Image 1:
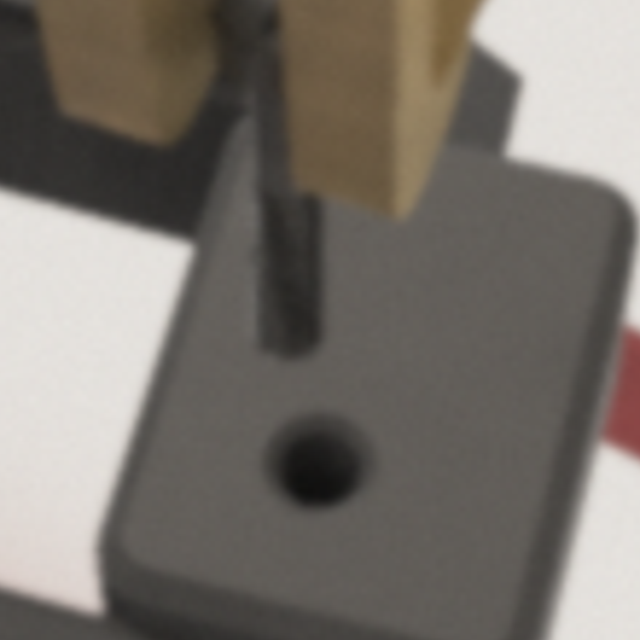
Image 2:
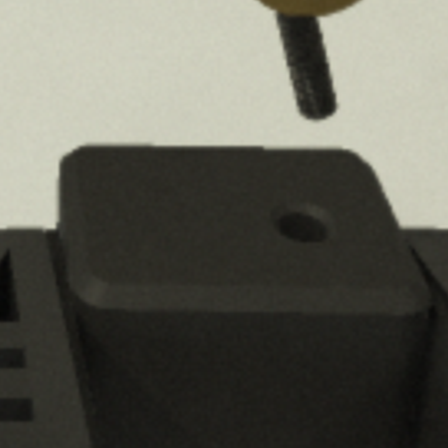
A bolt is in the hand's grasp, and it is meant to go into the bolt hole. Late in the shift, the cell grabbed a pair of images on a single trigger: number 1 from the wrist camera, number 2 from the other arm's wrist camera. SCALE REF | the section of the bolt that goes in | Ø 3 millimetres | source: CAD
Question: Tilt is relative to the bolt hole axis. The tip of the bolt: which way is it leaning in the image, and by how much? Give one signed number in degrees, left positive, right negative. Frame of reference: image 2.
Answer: -15°
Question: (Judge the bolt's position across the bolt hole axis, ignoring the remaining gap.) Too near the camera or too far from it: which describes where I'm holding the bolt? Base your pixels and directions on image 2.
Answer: Too near the camera.
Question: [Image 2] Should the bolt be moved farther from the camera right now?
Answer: Yes
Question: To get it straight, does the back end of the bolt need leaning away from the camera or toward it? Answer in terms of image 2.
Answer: Away from the camera
